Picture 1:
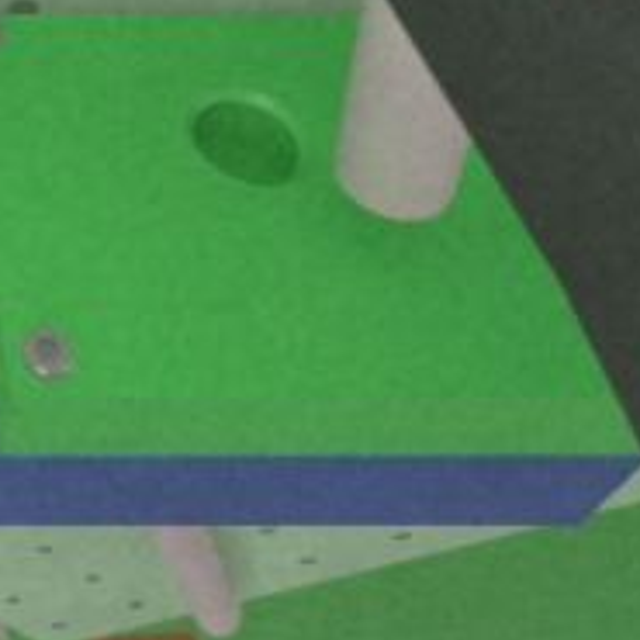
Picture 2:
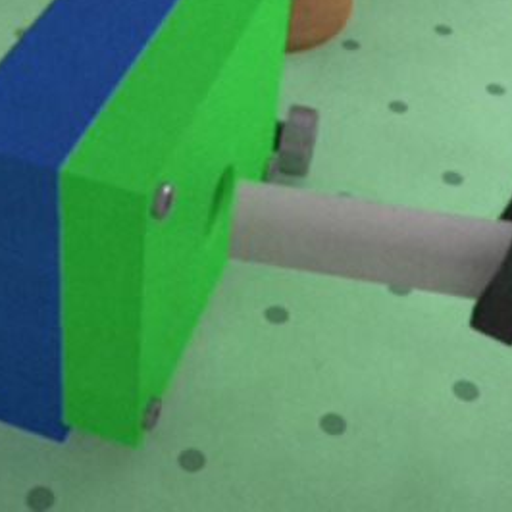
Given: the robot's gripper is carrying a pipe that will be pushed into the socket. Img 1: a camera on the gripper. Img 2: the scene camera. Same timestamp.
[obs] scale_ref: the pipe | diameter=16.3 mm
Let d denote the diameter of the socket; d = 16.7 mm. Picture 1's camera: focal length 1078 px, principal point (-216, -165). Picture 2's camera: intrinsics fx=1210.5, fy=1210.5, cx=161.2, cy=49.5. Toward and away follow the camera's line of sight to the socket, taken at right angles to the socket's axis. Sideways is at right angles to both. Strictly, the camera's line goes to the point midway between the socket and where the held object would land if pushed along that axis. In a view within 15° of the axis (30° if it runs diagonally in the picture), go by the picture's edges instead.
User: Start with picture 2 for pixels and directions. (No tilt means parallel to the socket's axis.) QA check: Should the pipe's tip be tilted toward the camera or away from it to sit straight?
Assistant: The tip should be tilted 8° away from the camera.
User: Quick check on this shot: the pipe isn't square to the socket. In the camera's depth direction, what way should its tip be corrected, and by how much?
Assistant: Away from the camera, 8°
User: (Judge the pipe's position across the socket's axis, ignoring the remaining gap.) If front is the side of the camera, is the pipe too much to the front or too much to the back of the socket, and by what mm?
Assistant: Too much to the front, 20 mm.
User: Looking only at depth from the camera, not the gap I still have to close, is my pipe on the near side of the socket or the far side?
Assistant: It's on the near side.
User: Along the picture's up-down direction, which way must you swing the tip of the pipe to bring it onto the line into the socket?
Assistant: Upward
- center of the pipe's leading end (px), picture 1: (392, 172)
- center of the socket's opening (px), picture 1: (248, 135)
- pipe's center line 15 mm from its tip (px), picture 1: (407, 109)
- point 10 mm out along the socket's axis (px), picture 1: (264, 95)
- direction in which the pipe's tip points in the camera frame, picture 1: [0.18, 0.79, 0.58]
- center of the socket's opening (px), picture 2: (219, 206)
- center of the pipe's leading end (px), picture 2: (232, 218)
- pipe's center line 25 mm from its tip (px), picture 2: (355, 238)
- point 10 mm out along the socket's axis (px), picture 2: (262, 218)
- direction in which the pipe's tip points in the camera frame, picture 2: [-0.98, -0.14, 0.13]
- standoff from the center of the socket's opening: 7 mm
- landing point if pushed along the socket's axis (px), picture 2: (198, 208)
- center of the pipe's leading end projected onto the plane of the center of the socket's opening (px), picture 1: (376, 201)
